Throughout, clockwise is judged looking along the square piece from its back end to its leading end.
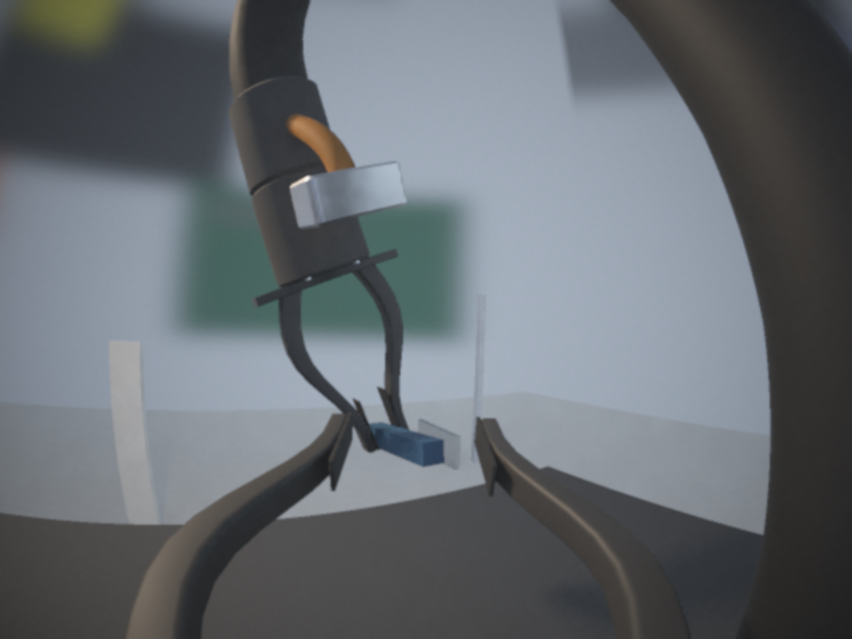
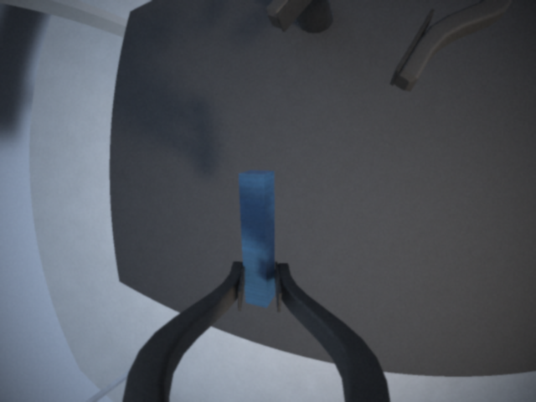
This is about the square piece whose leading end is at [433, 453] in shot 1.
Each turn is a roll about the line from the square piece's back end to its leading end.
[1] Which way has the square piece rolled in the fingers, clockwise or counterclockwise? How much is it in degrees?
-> counterclockwise, 22°
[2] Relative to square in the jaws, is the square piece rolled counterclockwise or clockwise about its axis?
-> counterclockwise
